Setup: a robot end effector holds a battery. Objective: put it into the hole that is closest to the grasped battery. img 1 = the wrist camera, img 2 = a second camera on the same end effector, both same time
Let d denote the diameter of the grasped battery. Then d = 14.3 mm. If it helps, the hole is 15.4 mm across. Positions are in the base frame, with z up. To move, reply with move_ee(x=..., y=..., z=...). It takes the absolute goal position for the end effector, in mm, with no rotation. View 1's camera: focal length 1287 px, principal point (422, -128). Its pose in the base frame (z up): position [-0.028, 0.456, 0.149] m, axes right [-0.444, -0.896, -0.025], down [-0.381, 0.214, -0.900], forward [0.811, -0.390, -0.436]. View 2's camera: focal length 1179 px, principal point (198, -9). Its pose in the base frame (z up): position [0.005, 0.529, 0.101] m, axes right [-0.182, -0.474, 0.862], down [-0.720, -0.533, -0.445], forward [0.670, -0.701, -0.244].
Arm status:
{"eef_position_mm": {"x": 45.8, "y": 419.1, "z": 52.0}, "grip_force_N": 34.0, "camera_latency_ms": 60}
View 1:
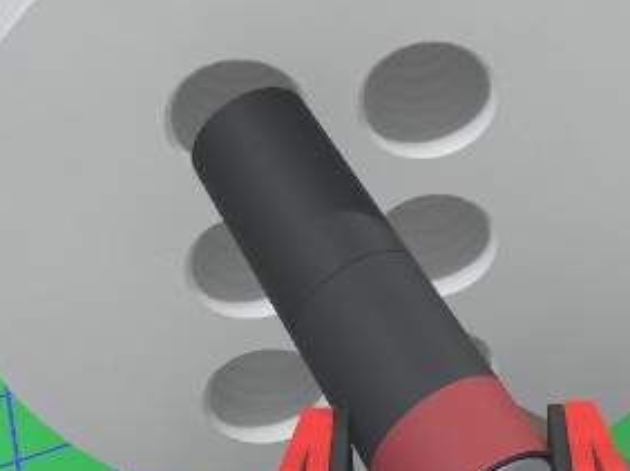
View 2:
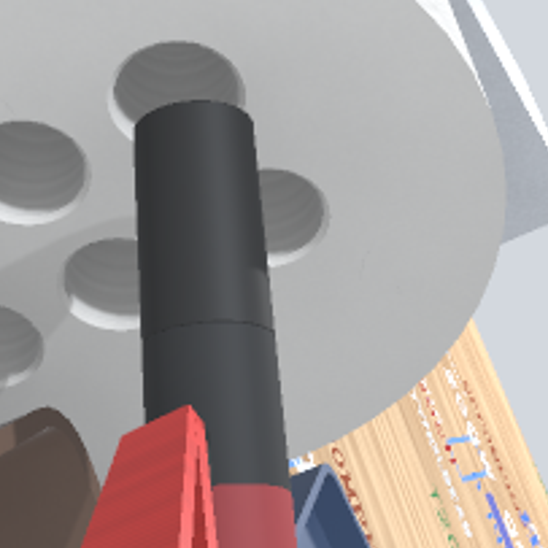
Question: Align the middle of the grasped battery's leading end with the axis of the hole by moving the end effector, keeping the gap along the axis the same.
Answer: move_ee(x=46.3, y=420.5, z=50.6)
